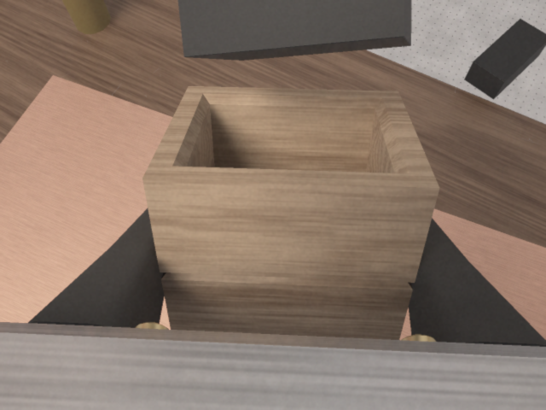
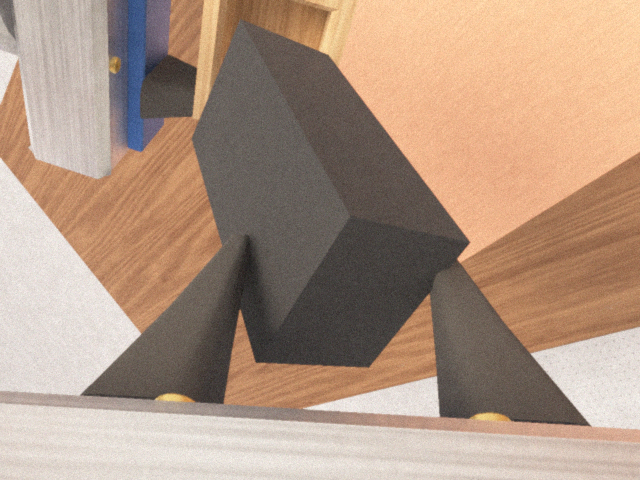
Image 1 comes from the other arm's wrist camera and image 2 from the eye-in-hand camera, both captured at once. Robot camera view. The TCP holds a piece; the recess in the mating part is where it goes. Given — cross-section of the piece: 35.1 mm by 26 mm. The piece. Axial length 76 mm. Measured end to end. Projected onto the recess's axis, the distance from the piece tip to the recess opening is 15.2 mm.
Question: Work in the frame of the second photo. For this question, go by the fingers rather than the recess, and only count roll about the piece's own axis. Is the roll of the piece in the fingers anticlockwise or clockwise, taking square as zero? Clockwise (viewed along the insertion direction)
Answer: Clockwise
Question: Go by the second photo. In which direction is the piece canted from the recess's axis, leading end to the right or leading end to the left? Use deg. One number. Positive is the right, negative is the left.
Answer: -21
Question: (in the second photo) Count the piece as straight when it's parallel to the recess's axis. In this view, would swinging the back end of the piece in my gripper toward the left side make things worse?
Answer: No
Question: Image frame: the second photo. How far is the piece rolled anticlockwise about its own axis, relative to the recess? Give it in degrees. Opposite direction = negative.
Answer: -15
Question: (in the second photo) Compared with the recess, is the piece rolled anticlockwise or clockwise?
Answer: Clockwise
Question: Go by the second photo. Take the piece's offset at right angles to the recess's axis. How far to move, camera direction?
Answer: 2 mm toward the camera.
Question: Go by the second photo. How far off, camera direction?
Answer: 2 mm too far from the camera.
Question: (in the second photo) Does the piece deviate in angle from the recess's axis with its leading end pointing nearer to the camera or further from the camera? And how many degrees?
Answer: Further, 7 degrees
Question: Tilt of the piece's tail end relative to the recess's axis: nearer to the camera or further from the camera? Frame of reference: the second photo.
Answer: Nearer
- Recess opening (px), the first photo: (291, 127)
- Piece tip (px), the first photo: (306, 51)
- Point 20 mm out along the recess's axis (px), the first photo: (294, 23)
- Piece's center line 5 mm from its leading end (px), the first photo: (304, 21)
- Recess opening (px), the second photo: (268, 63)
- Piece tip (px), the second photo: (258, 97)
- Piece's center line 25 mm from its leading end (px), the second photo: (283, 146)
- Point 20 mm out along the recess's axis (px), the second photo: (257, 98)
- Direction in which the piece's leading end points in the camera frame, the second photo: [-0.31, -0.66, 0.69]
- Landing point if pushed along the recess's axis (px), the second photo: (266, 70)
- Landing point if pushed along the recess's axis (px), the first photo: (302, 128)
